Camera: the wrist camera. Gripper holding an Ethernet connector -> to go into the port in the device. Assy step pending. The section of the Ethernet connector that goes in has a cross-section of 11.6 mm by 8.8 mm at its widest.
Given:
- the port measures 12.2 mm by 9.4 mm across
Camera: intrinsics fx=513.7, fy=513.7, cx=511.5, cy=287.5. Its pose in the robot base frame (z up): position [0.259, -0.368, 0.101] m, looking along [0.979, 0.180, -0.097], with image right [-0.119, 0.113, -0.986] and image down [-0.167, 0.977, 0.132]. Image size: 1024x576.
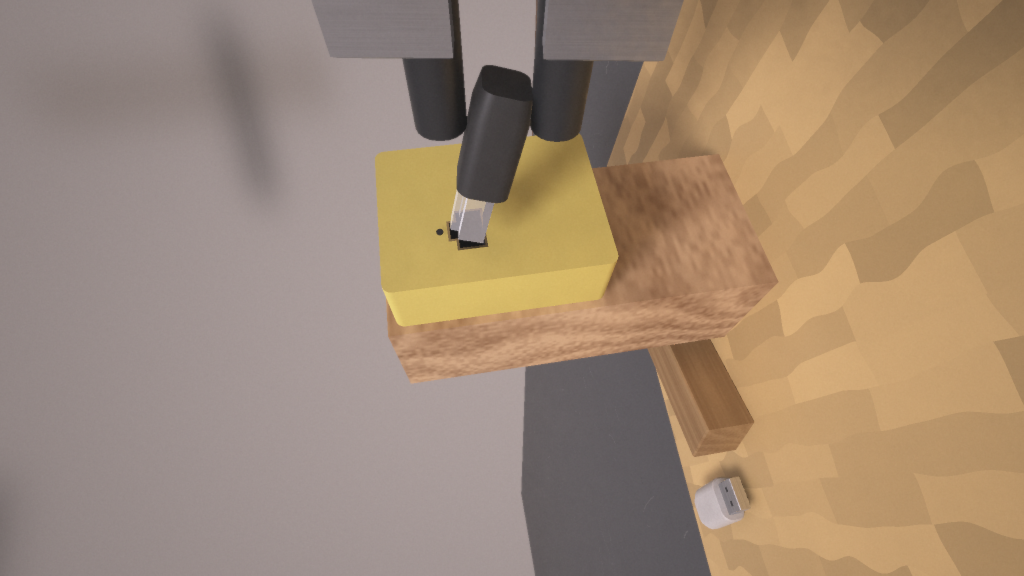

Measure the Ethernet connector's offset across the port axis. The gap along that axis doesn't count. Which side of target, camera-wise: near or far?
Near.
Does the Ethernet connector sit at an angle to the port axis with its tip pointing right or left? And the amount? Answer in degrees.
Left, 14.3°
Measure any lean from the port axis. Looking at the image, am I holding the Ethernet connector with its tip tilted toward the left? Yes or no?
Yes
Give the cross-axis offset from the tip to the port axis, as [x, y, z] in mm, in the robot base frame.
[2.4, -3.0, 0.0]
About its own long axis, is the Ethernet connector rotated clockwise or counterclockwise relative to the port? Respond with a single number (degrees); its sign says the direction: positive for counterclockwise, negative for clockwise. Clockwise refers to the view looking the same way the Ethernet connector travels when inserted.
-8.6
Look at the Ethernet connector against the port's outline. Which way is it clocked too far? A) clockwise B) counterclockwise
A
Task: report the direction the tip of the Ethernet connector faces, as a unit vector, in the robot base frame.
[0.62, 0.74, 0.26]
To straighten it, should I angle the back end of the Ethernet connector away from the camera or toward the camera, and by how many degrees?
Toward the camera, 12.8 degrees
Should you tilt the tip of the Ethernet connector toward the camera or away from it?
away
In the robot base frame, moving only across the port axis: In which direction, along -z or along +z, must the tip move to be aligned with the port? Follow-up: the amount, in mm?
0.0 mm
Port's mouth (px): (470, 228)
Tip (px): (470, 227)
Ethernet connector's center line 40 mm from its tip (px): (505, 88)
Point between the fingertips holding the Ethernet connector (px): (498, 124)
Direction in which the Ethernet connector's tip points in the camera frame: [-0.24, 0.66, 0.71]
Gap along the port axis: 6.2 mm
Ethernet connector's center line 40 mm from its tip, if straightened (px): (461, 112)
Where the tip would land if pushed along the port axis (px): (471, 240)
